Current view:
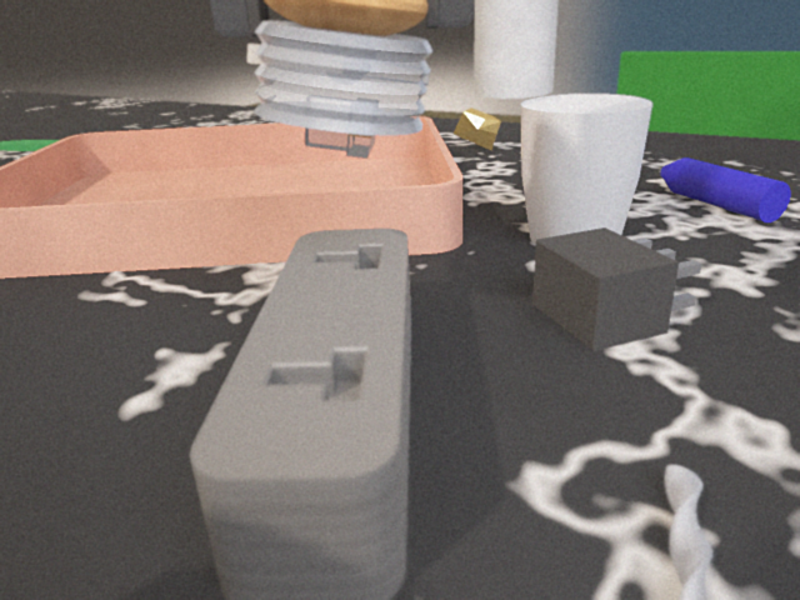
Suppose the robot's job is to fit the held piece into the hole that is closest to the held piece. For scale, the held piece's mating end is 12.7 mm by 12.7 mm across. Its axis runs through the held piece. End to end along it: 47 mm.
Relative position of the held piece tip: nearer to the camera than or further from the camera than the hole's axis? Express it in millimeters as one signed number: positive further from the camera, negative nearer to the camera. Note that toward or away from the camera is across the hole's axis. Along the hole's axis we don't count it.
0.2
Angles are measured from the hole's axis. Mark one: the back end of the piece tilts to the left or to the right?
right
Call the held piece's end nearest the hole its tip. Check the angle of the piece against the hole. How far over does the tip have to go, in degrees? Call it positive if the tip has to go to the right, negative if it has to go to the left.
+9°
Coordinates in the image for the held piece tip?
(339, 148)
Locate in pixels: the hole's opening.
(348, 256)
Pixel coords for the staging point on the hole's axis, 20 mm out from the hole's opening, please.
(339, 160)
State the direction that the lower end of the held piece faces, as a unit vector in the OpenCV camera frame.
[-0.11, 0.90, 0.42]
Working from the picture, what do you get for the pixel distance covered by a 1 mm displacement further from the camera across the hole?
1.8
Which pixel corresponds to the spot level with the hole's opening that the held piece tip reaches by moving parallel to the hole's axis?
(348, 256)
